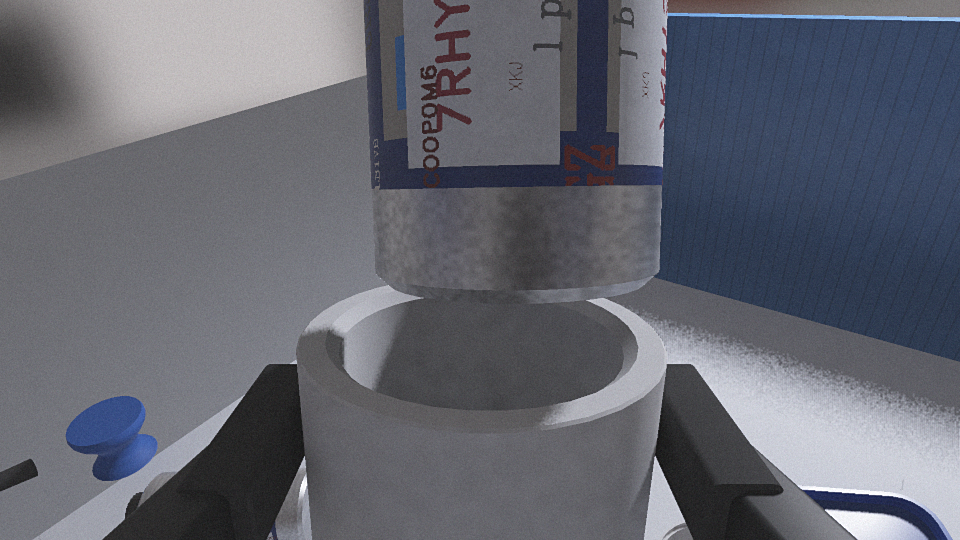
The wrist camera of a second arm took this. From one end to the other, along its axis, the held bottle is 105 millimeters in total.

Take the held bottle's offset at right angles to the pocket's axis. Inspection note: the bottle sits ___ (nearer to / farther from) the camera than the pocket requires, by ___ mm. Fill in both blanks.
Nearer to, 4.5 mm

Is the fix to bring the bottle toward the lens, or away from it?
Away from the lens, 4.5 mm.

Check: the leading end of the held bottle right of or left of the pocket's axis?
right

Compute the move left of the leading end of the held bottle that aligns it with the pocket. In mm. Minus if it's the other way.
5.1

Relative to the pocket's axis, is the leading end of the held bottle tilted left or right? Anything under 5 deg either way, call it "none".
none

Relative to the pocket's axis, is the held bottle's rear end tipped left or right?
left

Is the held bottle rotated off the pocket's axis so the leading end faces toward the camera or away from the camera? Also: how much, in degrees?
toward, 9.0 deg

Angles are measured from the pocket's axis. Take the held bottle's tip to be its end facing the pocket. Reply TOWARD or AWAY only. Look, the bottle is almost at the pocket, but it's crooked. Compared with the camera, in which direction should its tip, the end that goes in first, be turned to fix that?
AWAY

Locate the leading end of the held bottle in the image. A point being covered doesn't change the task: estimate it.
(515, 278)

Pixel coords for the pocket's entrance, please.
(481, 329)

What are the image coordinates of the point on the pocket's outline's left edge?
(344, 324)

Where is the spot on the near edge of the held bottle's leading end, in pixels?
(517, 303)

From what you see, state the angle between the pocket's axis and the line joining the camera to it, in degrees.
66.7 deg

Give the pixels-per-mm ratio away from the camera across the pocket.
2.4

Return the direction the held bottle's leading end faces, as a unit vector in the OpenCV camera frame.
[0.02, 0.99, 0.14]

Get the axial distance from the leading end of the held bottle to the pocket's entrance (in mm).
10.6 mm

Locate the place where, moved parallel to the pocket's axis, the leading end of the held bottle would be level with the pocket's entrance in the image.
(512, 341)

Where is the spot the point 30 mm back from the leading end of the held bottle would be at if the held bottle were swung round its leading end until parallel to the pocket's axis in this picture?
(523, 73)
